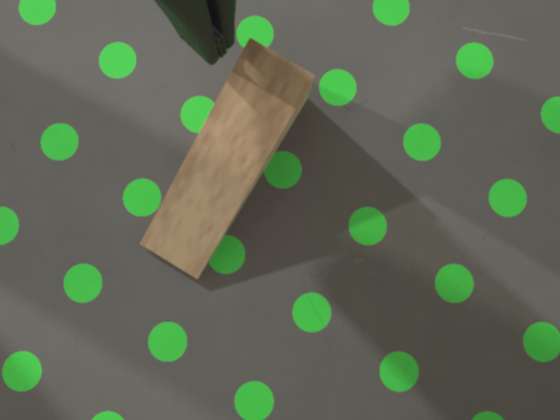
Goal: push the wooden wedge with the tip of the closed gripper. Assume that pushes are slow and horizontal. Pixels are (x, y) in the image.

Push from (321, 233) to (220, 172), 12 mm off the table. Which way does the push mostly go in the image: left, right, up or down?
left

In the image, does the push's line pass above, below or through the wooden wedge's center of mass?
Below it

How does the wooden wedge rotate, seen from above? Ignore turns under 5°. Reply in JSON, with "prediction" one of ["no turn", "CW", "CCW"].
{"prediction": "CW"}
